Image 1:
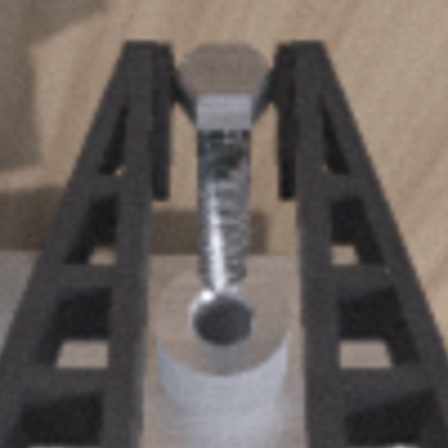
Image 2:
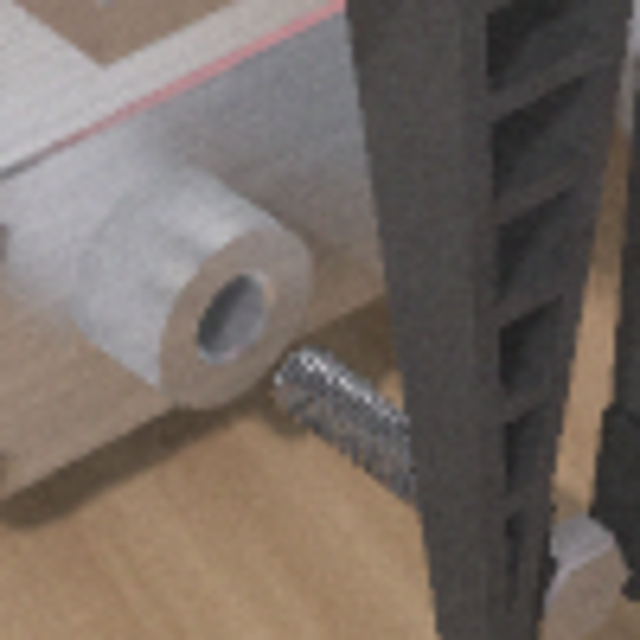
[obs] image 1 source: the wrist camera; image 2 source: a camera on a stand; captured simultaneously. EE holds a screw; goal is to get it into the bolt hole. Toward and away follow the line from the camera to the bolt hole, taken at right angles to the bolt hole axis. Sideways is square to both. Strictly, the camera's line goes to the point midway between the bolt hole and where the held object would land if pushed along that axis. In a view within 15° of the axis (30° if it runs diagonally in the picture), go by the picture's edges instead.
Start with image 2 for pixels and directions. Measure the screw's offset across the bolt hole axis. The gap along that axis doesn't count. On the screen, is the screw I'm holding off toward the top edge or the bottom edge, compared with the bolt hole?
bottom

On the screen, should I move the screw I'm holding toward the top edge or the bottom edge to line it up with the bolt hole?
top

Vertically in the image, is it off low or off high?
Low

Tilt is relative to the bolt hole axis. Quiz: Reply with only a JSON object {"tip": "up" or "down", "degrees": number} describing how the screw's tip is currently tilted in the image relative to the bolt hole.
{"tip": "up", "degrees": 2}

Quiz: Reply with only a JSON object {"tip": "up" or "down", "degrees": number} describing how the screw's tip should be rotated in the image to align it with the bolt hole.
{"tip": "down", "degrees": 2}

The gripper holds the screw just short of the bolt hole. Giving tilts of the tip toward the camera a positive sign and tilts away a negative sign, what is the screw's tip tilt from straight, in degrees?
+2°

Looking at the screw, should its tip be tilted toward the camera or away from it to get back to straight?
away

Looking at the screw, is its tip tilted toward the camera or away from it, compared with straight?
toward
